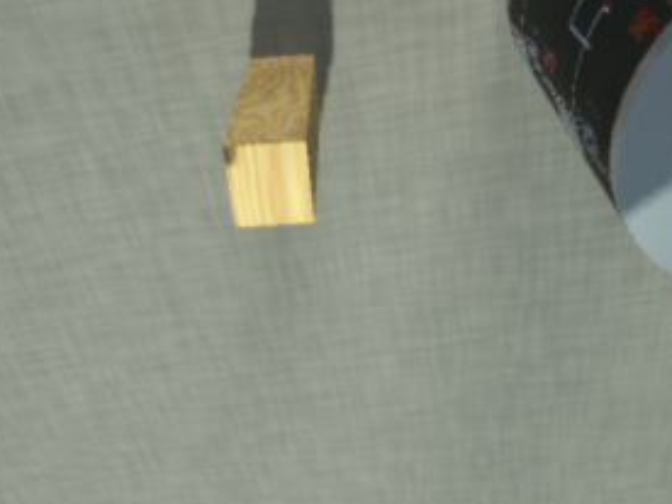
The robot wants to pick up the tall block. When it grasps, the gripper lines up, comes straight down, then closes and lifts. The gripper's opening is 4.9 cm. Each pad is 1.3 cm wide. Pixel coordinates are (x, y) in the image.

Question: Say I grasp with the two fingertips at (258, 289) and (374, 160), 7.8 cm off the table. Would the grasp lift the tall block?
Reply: No.
